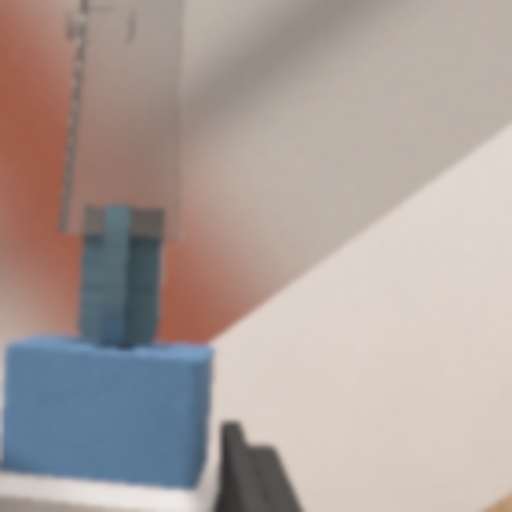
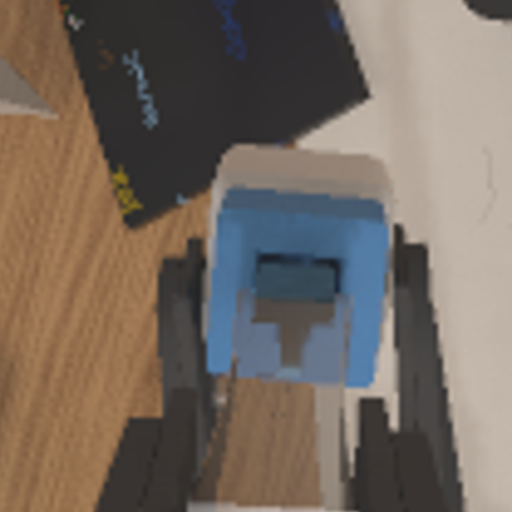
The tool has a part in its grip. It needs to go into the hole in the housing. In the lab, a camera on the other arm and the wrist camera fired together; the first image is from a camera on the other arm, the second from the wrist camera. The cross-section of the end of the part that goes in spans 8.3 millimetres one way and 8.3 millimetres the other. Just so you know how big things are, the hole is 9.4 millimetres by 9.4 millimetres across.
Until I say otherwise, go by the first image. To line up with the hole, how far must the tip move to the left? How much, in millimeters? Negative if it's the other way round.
-0.1
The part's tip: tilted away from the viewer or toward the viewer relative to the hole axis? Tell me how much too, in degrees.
0°
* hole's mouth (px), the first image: (116, 345)
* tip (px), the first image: (115, 343)
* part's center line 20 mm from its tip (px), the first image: (125, 148)
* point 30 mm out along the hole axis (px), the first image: (135, 53)
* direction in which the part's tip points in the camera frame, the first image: [-0.05, 1.00, -0.03]
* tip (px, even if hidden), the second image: (295, 299)
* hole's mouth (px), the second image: (296, 298)
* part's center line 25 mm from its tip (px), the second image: (288, 369)
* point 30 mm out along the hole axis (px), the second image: (292, 385)
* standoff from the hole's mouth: 0.2 mm
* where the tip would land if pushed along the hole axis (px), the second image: (295, 298)
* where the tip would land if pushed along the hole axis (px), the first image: (115, 345)
